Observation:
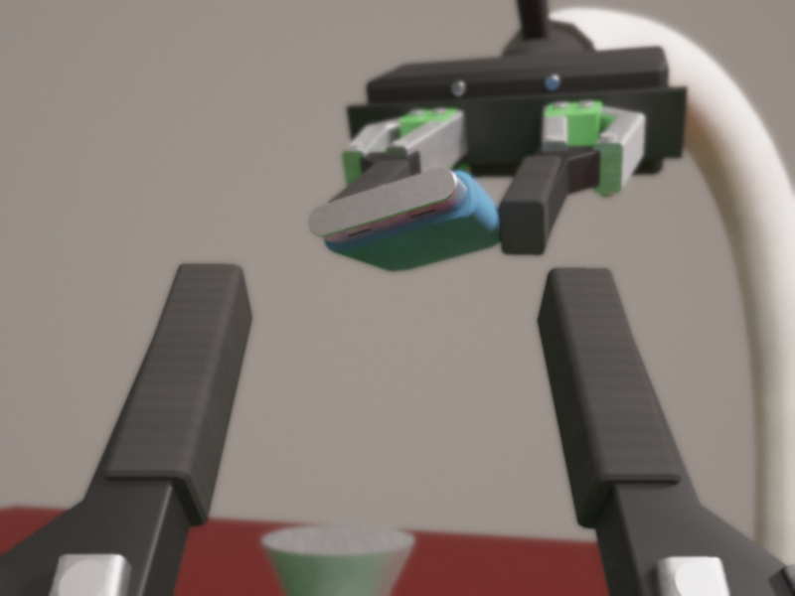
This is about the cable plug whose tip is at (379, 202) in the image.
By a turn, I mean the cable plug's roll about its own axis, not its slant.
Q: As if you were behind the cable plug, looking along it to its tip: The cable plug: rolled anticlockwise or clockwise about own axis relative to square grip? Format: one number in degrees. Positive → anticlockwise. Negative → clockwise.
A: -16

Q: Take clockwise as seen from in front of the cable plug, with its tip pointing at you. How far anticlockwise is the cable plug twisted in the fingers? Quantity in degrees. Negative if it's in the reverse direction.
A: 16

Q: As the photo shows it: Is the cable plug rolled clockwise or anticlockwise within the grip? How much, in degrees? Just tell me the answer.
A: anticlockwise, 16°

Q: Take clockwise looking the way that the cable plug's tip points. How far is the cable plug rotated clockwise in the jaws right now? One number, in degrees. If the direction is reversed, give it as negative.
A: 16
